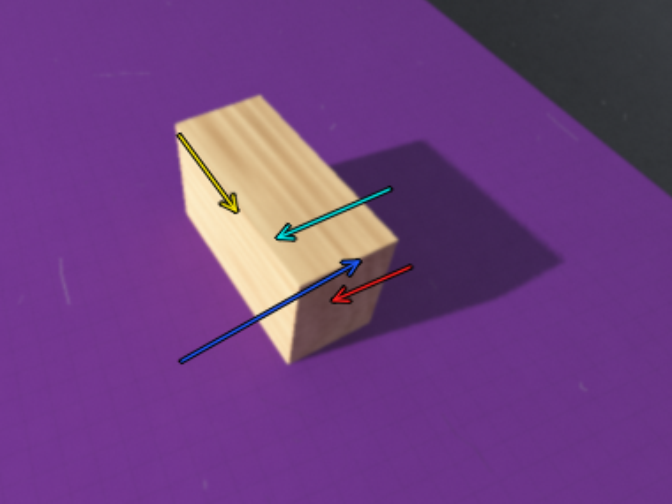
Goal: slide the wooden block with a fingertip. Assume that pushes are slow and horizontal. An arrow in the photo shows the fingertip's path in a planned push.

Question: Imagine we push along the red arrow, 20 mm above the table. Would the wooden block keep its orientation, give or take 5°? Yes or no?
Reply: No
